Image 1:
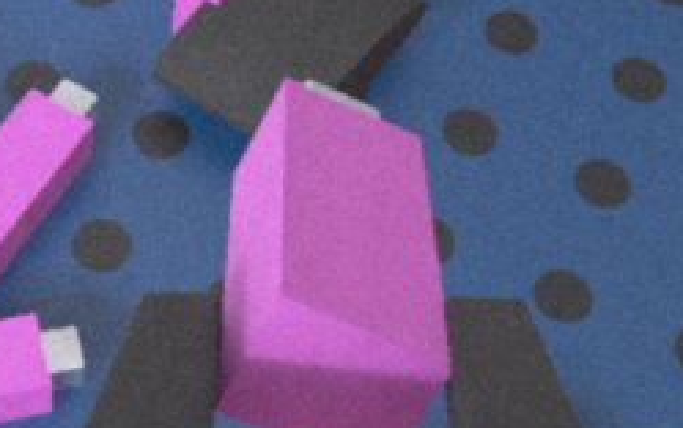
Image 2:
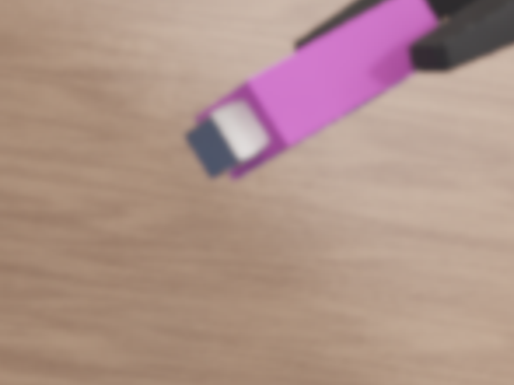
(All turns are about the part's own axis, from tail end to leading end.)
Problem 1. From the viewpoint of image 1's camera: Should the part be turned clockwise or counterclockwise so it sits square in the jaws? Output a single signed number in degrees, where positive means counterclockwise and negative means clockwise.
26

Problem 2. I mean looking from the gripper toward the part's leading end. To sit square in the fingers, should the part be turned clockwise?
no

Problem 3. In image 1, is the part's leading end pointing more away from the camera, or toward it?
away

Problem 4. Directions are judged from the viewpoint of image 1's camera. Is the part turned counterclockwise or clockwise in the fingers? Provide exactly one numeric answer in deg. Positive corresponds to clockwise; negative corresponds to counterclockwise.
26
